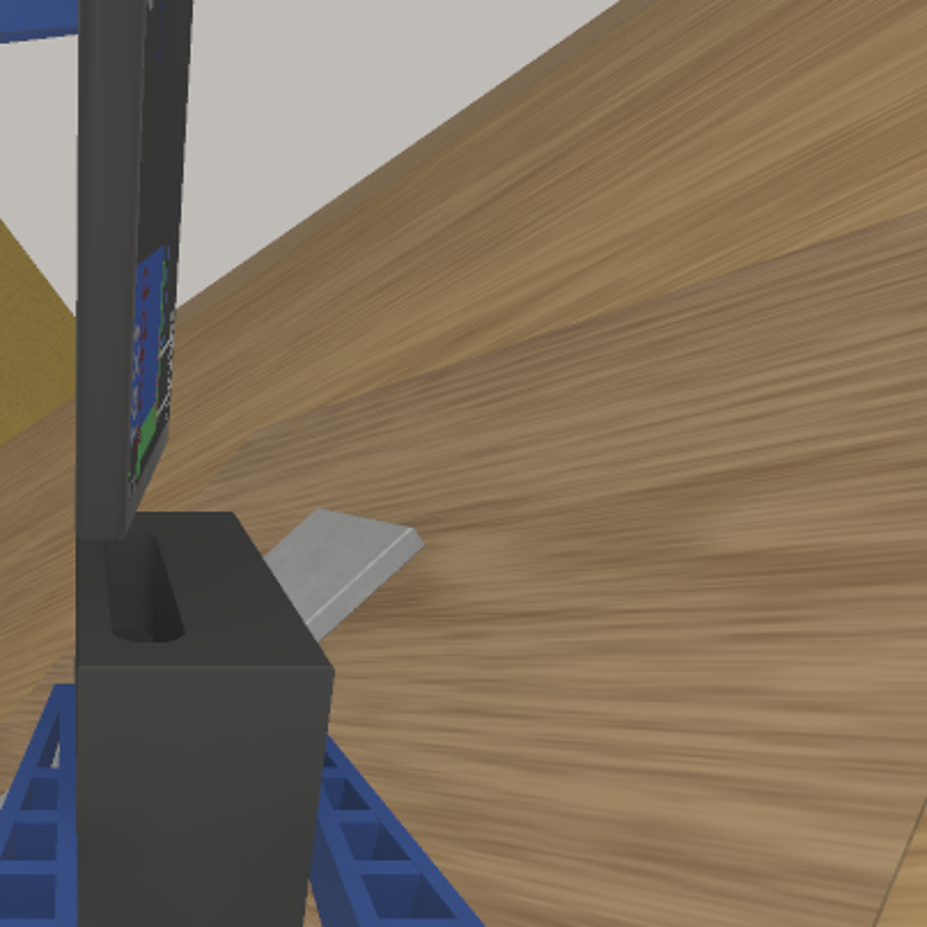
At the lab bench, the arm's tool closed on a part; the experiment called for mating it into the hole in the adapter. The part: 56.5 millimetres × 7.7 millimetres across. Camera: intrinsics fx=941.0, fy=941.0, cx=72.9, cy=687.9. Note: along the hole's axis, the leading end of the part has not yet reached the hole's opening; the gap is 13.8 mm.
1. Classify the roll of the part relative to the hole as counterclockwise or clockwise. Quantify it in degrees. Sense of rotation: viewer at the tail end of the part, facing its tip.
12.1 degrees clockwise
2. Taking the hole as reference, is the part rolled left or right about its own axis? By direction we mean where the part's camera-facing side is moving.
Left
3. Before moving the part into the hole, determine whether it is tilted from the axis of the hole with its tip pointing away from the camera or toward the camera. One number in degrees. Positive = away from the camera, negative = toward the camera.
6.3
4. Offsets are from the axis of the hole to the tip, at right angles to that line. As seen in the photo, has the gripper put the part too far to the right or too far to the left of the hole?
It has put it too far to the left.
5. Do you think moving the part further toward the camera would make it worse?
No
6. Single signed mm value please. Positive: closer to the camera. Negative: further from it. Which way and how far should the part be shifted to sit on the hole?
10.6
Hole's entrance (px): [137, 577]
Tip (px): [127, 481]
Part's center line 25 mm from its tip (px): [132, 328]
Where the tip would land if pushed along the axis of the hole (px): [125, 559]
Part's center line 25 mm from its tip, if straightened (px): [131, 326]
